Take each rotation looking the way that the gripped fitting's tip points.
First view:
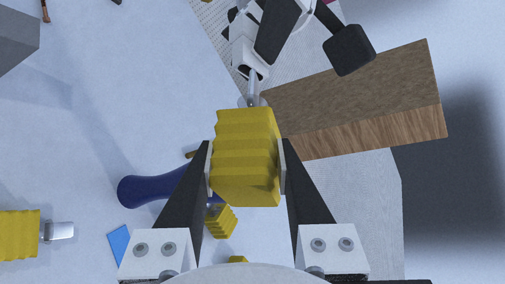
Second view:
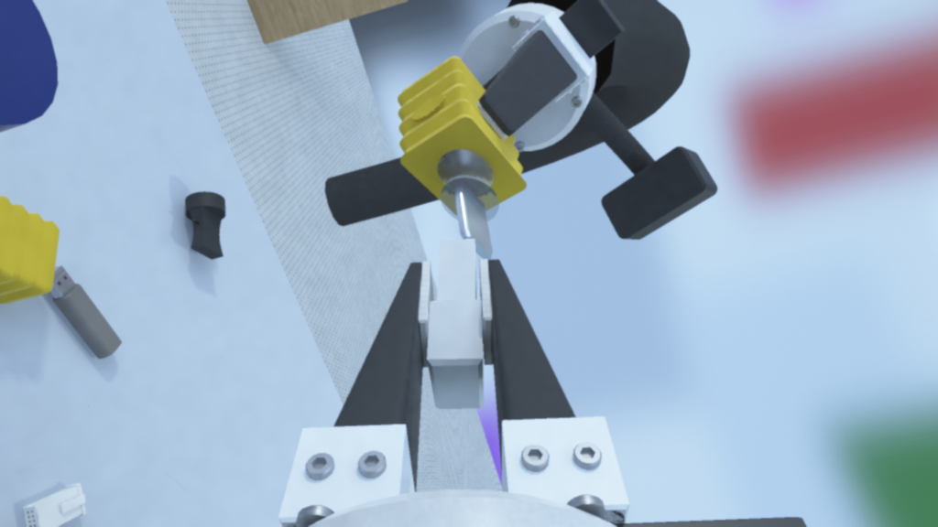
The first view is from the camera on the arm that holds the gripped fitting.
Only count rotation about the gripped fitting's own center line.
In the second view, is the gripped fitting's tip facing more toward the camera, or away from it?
Toward

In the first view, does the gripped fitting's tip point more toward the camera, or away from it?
Away

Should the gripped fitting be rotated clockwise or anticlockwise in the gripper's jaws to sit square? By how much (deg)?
Clockwise, 13 deg

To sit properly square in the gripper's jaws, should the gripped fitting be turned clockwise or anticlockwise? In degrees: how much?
Clockwise, 13 deg
